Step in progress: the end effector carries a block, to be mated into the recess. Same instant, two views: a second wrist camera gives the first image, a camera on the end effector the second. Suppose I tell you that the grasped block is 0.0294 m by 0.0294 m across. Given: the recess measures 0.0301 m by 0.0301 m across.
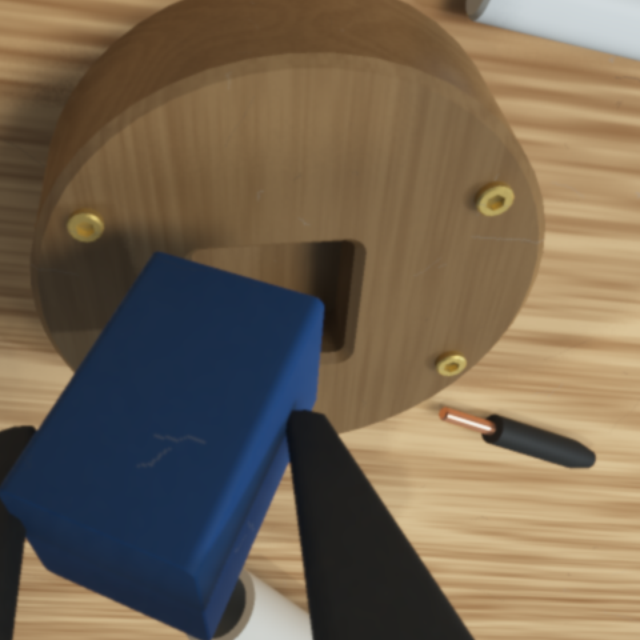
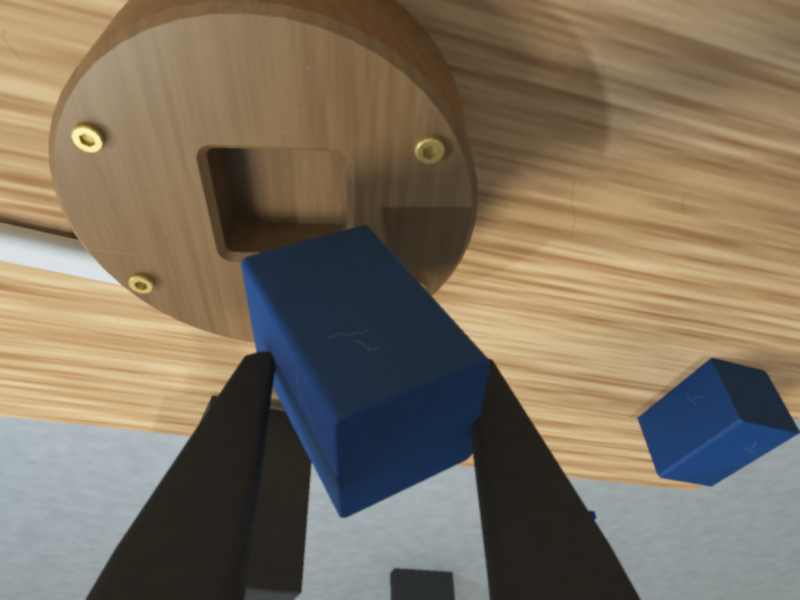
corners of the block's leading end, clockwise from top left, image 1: (151, 247), (325, 298), (316, 403), (170, 354)
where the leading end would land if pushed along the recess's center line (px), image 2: (316, 247)
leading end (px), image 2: (311, 292)
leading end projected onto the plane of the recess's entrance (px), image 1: (233, 269)

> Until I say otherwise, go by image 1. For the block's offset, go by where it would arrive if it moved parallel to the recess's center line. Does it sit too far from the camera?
No.
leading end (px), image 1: (238, 330)

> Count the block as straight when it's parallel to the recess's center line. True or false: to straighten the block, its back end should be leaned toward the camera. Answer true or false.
true

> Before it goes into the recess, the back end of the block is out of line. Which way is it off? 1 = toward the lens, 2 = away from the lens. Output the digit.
2
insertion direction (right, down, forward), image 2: [-0.03, -0.73, 0.68]
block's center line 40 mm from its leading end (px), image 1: (129, 533)
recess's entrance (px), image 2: (281, 210)
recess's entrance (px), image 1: (273, 310)

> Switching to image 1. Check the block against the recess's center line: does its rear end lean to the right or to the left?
left

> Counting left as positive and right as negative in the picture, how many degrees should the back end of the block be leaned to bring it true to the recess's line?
-27°
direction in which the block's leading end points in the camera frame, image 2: [-0.49, -0.58, 0.65]
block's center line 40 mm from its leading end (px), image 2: (396, 417)

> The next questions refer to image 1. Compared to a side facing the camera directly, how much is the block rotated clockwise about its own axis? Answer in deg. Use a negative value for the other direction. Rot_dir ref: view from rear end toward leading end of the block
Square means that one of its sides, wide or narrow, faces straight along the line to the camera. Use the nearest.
-19
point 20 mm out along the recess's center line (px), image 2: (271, 270)
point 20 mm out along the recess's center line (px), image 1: (284, 389)
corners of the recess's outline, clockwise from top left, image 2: (203, 151), (346, 156), (346, 259), (225, 256)

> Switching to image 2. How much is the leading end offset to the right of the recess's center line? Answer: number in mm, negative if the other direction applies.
9

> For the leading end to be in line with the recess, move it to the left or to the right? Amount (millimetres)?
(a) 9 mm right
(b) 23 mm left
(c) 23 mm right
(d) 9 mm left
d

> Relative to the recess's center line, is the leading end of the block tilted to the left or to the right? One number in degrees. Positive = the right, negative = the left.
-25
